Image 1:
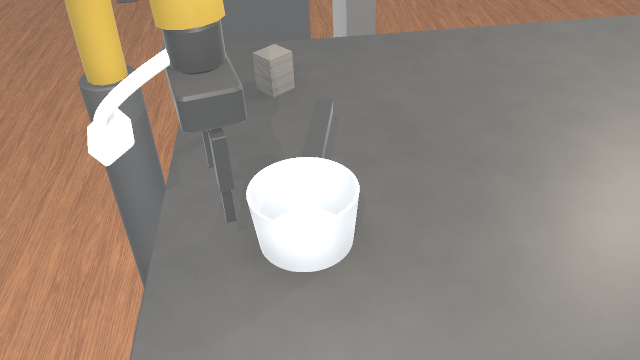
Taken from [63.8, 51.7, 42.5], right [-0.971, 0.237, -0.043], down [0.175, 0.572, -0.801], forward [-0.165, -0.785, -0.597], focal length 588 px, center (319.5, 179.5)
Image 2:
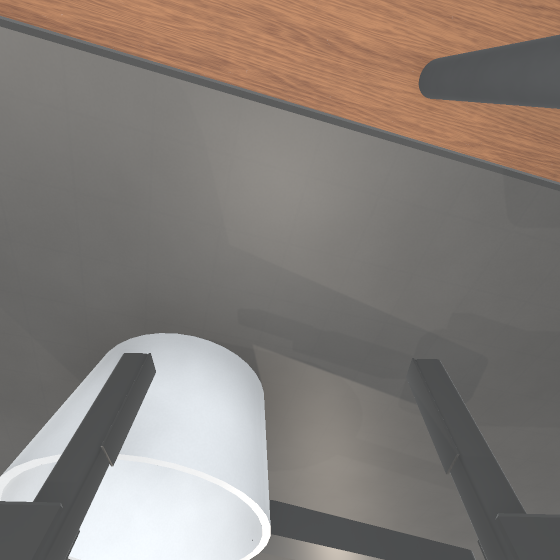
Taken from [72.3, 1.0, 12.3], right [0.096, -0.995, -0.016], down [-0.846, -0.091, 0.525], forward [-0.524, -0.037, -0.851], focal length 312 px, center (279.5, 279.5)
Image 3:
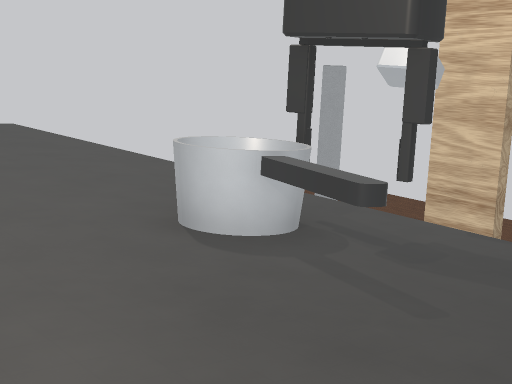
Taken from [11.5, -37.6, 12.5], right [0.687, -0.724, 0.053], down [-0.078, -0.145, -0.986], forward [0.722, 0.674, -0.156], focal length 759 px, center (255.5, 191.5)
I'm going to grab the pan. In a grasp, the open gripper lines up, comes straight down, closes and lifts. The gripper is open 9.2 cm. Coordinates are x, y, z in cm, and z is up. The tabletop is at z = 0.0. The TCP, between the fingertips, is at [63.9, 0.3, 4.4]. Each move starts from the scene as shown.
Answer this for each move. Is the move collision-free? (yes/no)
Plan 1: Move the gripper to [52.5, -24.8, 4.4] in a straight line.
no
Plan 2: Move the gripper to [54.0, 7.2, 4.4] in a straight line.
no
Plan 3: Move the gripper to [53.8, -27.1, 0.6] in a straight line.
no
